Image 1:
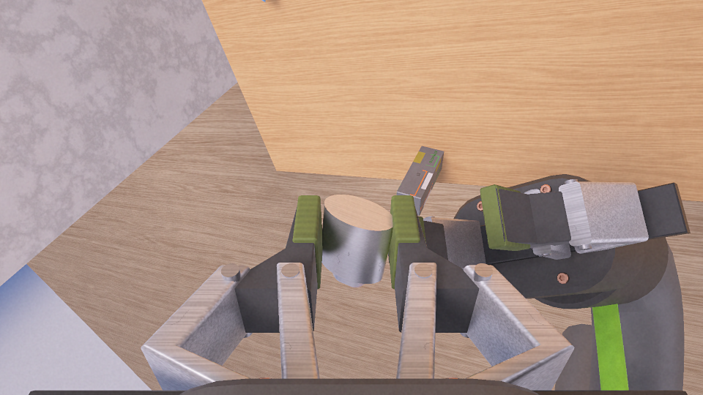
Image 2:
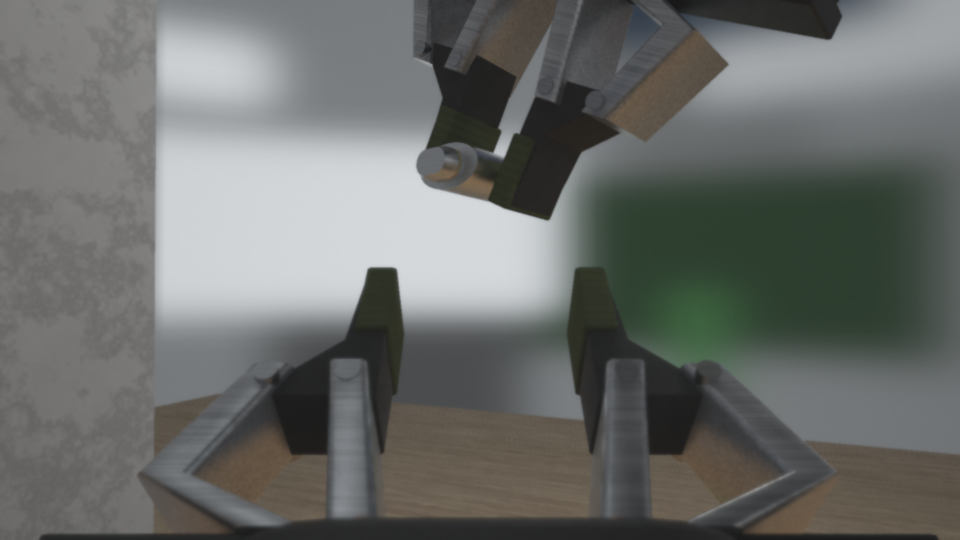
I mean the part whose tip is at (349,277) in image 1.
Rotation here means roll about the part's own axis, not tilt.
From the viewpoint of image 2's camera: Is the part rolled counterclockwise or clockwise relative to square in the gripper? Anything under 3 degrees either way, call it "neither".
Counterclockwise

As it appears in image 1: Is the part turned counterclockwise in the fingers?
No

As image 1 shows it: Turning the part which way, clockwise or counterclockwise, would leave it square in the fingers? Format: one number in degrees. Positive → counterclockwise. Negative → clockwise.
24

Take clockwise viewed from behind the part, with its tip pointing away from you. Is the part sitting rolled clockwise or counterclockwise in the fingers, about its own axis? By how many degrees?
Clockwise, 24 degrees
